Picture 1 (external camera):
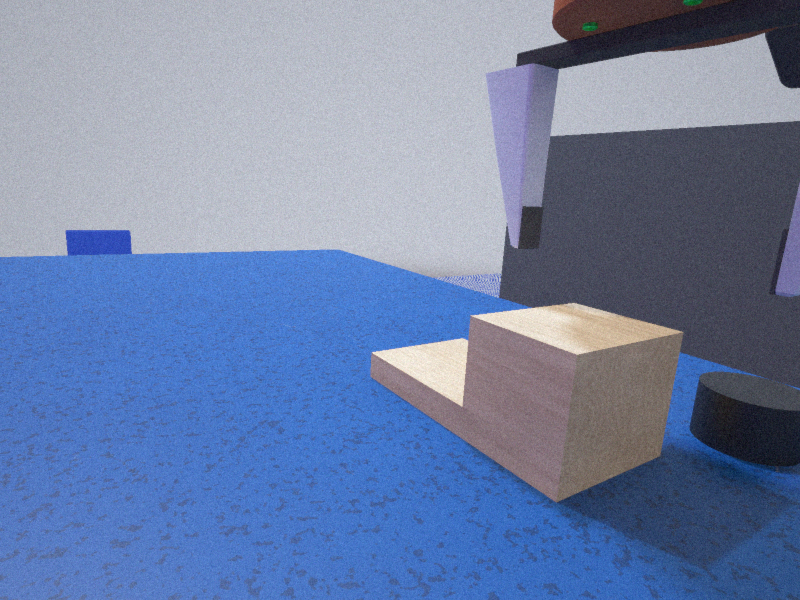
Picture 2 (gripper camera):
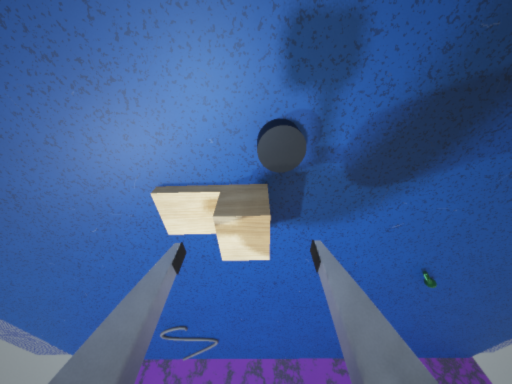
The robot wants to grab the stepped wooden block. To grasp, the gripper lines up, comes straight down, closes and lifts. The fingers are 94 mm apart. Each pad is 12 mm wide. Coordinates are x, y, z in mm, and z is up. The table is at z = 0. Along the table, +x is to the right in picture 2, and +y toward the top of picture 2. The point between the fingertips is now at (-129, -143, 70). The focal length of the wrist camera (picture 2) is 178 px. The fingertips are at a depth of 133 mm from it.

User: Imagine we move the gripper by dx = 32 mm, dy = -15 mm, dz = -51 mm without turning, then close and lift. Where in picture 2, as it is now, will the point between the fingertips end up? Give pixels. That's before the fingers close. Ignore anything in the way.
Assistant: (281, 215)

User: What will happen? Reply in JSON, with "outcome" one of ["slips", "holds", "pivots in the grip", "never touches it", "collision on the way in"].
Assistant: {"outcome": "collision on the way in"}

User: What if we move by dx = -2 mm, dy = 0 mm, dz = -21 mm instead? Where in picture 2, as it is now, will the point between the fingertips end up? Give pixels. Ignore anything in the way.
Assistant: (245, 226)

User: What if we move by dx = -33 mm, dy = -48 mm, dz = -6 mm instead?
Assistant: (213, 274)
